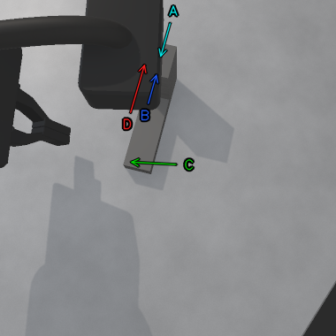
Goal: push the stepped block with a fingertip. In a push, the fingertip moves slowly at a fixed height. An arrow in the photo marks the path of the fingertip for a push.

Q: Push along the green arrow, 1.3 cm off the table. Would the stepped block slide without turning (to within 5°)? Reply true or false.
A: false
